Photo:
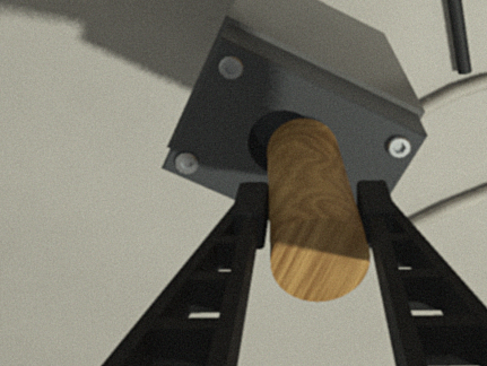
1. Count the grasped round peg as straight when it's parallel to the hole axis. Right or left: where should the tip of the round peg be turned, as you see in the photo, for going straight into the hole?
right

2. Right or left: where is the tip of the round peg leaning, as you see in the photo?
left

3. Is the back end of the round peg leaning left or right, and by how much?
Right, 5°

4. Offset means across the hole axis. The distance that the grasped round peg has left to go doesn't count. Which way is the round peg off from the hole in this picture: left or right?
right

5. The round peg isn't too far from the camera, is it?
Yes, it is.
